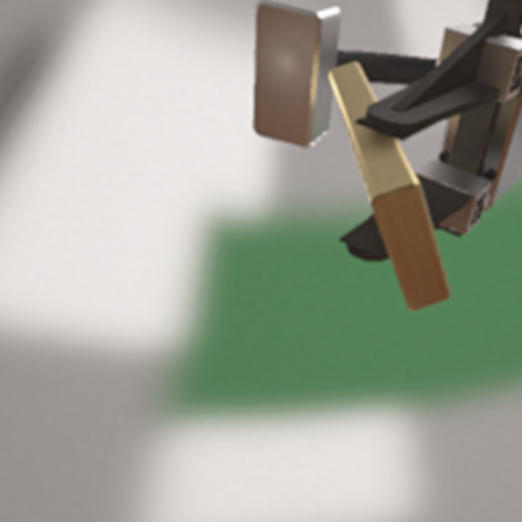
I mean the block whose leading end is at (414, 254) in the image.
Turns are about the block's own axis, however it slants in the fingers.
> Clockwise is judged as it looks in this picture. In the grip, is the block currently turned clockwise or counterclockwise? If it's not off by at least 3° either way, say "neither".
counterclockwise
